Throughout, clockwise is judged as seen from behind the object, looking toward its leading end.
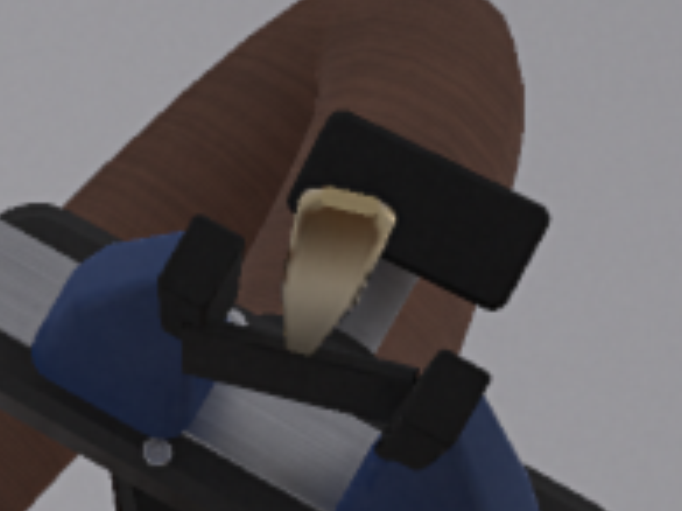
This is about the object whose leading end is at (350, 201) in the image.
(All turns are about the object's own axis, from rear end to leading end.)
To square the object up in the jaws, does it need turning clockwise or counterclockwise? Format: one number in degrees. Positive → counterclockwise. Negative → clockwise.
16
